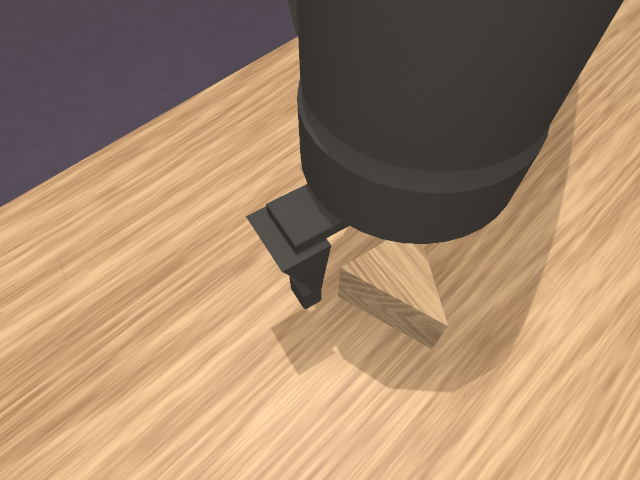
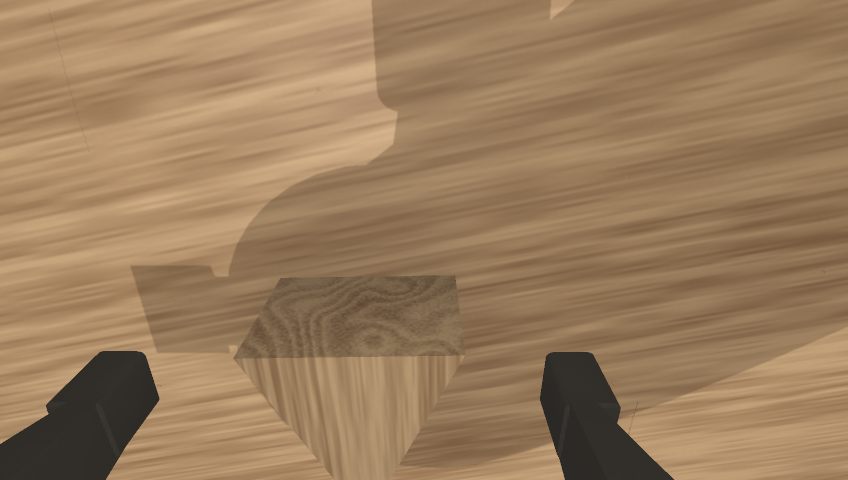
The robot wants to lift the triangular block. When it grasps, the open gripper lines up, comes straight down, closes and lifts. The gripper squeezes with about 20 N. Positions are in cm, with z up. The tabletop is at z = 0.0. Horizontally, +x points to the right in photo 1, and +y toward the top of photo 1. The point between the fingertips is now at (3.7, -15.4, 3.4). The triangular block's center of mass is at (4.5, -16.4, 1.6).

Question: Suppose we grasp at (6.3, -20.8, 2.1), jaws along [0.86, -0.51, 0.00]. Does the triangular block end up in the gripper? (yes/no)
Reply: no
